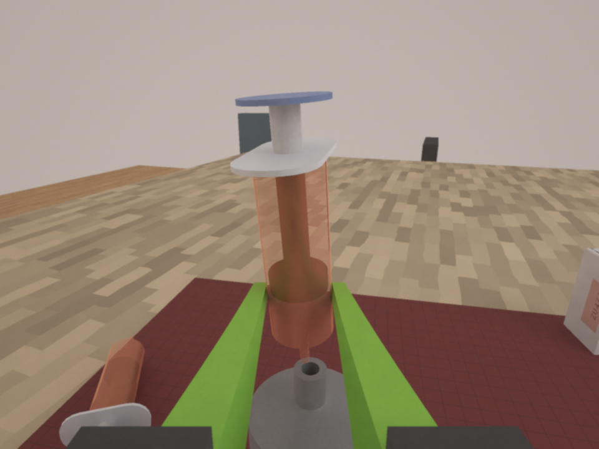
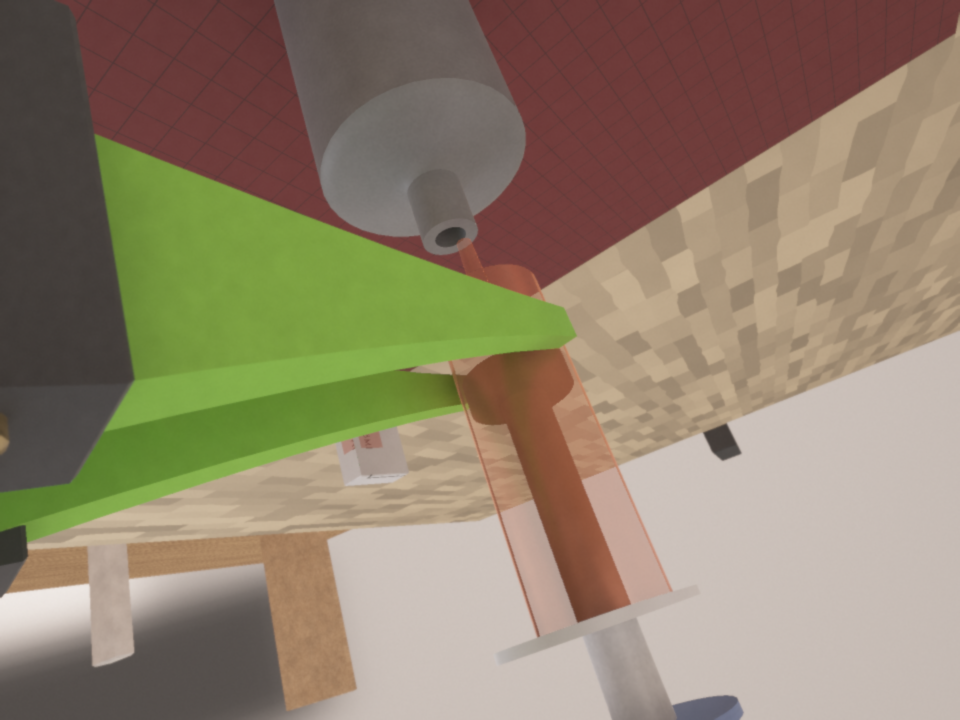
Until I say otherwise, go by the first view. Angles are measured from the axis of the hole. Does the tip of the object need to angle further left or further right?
Further left

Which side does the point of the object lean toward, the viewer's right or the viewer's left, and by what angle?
The viewer's right, 3.7°

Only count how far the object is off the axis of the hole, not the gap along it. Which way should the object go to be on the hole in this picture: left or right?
right

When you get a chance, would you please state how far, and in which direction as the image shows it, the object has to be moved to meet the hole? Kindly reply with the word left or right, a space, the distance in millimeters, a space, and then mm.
right 1.9 mm

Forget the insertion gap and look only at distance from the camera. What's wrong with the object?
Too far from the camera.

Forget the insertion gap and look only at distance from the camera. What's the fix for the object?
Move it toward the camera.

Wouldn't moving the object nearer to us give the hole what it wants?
Yes

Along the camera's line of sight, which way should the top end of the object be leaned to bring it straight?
Away from the camera

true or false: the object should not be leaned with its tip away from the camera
true
